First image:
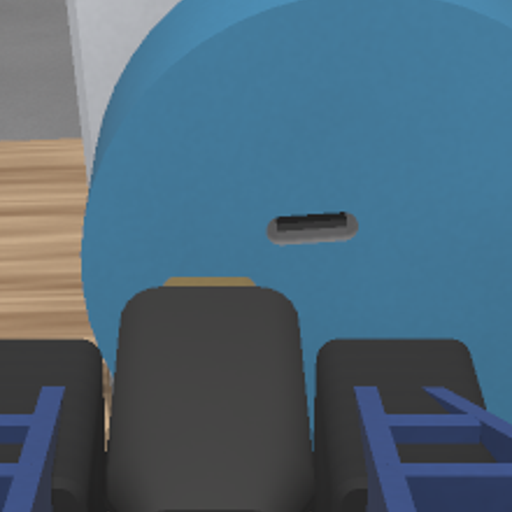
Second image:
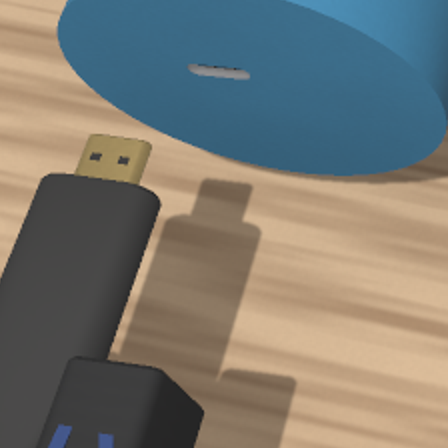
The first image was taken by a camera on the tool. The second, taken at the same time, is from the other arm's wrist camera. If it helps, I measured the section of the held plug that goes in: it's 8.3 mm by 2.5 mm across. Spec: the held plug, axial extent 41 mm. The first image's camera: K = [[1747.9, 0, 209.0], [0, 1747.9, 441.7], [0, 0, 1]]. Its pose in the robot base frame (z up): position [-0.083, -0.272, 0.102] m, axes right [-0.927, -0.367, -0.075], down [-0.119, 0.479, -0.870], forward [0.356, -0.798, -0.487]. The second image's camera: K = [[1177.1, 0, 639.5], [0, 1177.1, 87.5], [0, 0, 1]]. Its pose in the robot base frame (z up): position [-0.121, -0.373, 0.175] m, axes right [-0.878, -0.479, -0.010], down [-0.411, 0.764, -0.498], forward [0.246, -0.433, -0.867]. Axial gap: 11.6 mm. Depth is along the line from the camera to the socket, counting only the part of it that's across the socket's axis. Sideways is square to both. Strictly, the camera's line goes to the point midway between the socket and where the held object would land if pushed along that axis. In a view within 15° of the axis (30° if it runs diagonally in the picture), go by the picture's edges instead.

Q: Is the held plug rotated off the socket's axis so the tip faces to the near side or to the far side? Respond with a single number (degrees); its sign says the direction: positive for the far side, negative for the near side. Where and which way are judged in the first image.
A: 0
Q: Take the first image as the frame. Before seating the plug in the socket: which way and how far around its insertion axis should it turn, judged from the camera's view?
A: counterclockwise 4°
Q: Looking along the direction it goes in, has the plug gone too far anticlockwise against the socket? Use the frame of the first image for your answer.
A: No
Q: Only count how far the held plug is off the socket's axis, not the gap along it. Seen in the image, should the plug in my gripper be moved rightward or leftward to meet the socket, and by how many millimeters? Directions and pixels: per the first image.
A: Rightward, 10 mm
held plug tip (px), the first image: (209, 288)
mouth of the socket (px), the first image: (312, 228)
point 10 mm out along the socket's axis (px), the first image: (318, 271)
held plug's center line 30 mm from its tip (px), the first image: (209, 457)
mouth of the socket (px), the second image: (218, 71)
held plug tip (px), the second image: (121, 140)
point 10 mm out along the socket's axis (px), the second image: (196, 136)
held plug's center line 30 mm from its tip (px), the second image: (36, 363)
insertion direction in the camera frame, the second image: [0.12, -0.86, 0.49]
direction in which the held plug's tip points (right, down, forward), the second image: [0.12, -0.86, 0.49]
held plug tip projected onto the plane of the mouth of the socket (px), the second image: (150, 65)
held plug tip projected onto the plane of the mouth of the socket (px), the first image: (209, 237)
